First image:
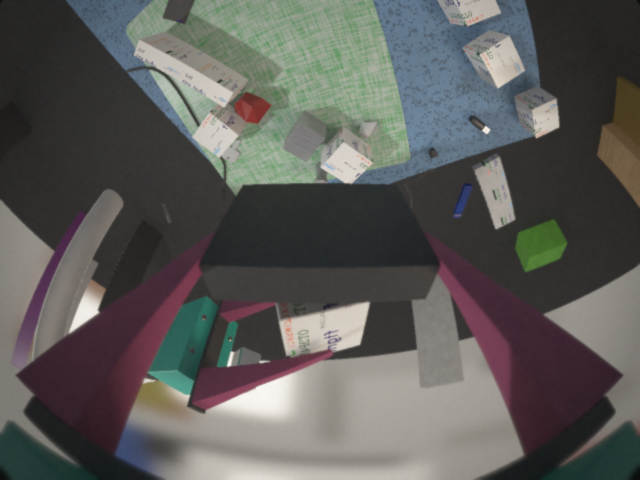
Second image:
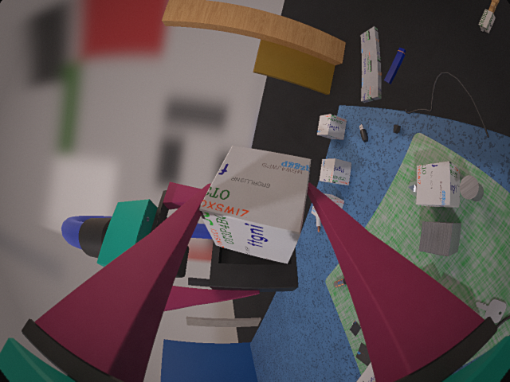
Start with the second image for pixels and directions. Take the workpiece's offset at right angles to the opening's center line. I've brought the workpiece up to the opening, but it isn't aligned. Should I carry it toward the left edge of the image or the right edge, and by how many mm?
The left edge, 3.2 mm

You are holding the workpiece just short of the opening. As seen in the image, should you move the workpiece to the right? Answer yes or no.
No

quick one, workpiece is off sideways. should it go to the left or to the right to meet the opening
to the left

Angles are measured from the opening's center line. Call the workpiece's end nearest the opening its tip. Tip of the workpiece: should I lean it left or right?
Left.

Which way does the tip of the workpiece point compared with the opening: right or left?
Right

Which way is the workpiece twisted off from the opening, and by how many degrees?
Clockwise, 15.4°

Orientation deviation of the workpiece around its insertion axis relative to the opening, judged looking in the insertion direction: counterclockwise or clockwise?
clockwise

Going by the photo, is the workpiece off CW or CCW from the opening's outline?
It's off 15.4° CW.

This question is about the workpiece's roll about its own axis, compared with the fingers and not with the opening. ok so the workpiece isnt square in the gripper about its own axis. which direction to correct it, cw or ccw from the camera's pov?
ccw

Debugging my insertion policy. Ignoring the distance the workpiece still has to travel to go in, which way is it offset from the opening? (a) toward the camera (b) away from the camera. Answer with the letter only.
a

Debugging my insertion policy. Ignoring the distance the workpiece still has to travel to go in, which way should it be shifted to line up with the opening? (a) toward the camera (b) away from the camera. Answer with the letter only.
b
